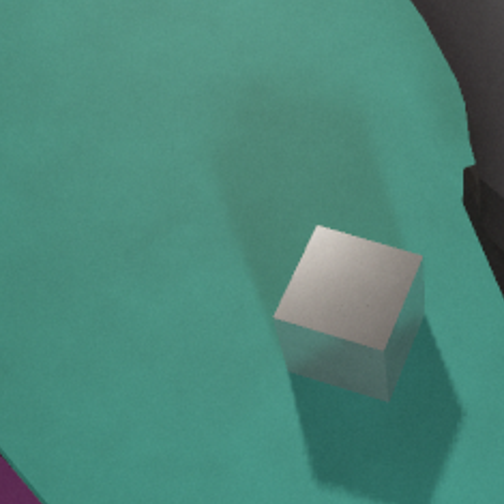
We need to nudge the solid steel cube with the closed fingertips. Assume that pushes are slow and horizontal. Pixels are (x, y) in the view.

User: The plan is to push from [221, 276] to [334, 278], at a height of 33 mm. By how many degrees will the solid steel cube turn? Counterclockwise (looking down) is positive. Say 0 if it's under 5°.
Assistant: -24
